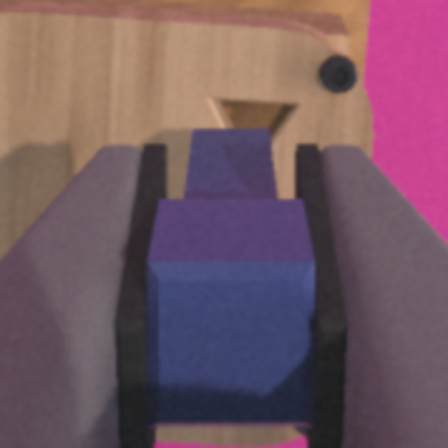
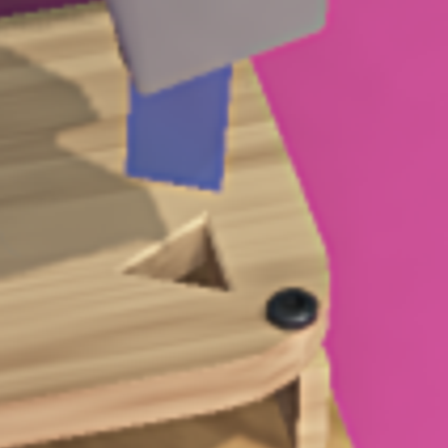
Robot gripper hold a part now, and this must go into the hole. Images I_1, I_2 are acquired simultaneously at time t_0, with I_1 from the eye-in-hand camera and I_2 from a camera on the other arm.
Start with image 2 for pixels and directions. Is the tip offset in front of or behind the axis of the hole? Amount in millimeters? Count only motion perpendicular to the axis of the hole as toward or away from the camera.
Behind, 2.8 mm
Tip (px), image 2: (180, 170)
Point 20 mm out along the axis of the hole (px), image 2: (182, 83)
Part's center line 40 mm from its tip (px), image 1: (231, 318)
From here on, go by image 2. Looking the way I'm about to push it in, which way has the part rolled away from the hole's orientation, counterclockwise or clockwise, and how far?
Counterclockwise, 4°.
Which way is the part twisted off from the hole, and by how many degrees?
Counterclockwise, 4°
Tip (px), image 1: (231, 149)
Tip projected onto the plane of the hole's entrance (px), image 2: (181, 240)
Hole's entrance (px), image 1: (251, 126)
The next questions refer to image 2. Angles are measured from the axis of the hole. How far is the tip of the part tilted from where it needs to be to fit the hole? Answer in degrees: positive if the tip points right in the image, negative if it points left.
-4°
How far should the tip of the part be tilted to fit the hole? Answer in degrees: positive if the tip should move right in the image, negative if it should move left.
+4°
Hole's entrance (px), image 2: (184, 258)
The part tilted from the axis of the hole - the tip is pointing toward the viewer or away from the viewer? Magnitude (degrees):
Toward, 1 deg
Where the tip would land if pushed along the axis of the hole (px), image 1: (231, 123)
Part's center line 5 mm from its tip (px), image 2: (183, 125)
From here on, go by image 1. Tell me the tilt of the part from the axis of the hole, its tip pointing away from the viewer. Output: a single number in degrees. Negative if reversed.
4
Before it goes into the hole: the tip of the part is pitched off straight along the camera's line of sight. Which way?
Away from the lens
